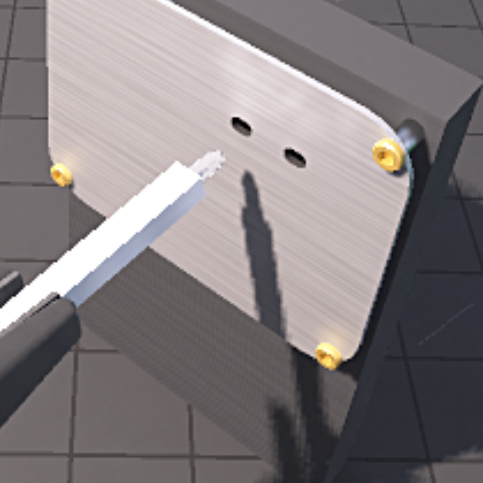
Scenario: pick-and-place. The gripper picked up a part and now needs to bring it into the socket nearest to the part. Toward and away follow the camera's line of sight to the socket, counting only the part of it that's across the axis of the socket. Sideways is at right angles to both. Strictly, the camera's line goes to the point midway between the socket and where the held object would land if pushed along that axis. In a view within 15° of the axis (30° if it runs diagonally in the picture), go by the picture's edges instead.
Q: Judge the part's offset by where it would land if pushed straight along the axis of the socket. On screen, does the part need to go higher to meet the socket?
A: Yes
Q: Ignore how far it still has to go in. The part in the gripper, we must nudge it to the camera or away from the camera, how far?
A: To the camera, 3.1 mm.
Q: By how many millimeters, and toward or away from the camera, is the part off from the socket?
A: 3.1 mm away from the camera.
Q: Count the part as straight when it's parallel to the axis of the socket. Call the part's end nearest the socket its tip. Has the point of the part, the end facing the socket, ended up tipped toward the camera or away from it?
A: Toward the camera
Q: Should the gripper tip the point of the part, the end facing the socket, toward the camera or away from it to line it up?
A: Away from it
